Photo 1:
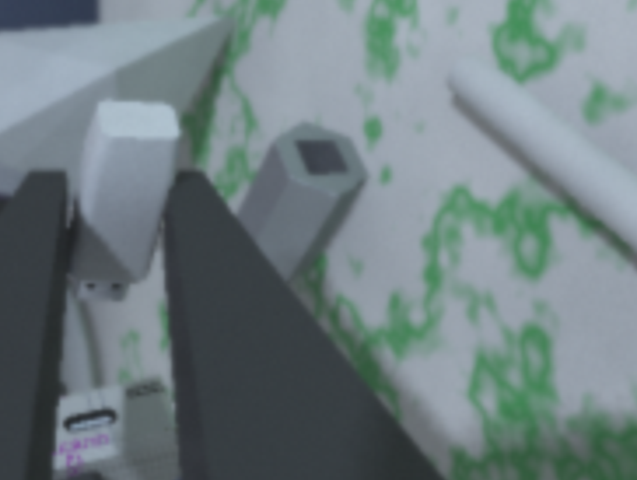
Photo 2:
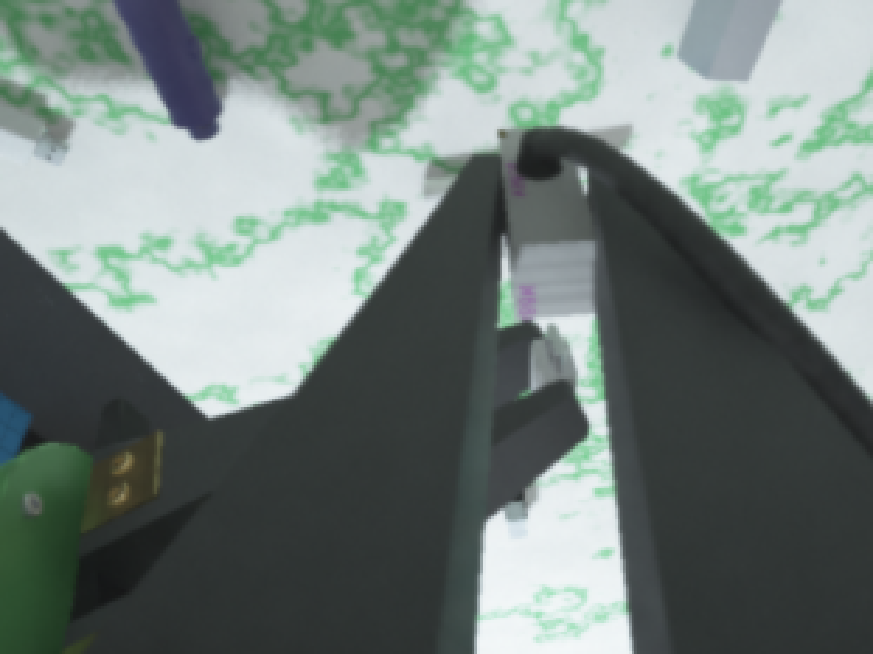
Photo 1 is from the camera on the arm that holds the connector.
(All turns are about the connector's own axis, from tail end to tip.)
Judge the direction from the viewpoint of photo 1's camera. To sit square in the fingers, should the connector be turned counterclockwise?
no

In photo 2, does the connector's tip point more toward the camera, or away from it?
toward
